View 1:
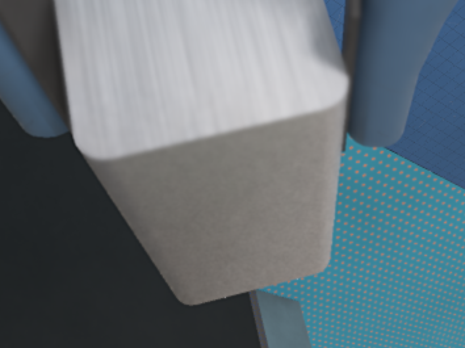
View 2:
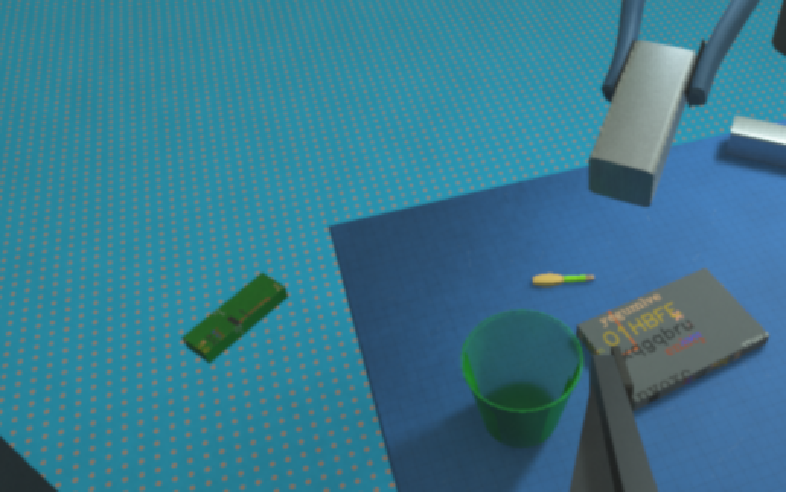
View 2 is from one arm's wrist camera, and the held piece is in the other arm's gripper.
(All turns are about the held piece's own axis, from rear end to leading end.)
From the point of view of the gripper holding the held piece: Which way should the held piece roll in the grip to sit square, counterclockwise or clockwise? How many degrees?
Clockwise, 17 degrees
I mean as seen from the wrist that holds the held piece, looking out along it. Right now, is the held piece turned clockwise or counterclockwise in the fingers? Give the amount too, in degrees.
Counterclockwise, 17 degrees
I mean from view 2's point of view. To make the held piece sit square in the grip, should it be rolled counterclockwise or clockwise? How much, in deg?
Counterclockwise, 17 degrees
